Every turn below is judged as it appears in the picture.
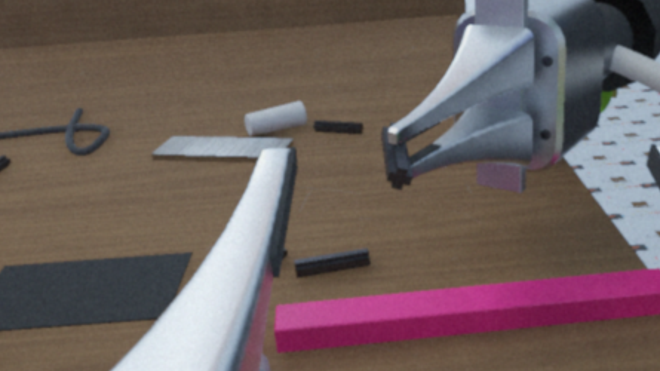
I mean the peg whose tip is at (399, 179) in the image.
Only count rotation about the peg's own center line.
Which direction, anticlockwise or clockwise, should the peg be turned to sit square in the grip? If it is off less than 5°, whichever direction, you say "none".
Anticlockwise
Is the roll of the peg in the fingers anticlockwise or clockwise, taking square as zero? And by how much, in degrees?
Clockwise, 18°
